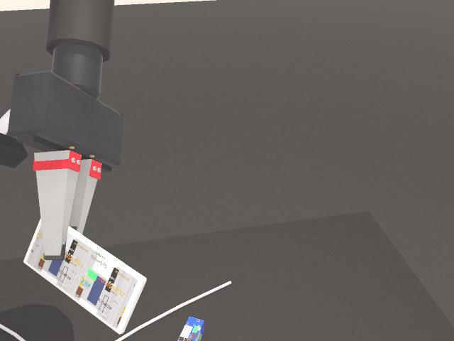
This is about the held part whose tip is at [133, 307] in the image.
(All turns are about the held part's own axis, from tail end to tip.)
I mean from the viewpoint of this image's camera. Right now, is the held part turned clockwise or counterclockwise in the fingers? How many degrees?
Counterclockwise, 10.5°
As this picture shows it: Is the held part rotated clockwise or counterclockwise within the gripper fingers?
Counterclockwise
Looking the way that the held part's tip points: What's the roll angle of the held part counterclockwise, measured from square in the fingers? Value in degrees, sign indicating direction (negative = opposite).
-10.5
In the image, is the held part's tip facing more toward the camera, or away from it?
Toward
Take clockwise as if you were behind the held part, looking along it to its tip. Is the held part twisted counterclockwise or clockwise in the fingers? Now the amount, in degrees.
Clockwise, 10.5°
